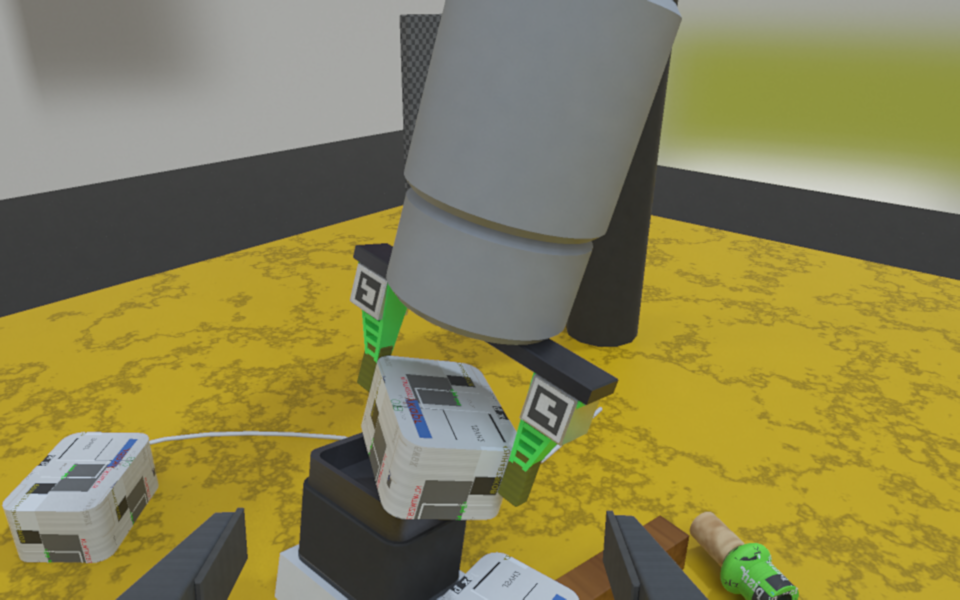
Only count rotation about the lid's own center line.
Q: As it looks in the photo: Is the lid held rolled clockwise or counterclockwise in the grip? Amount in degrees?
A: Clockwise, 31°
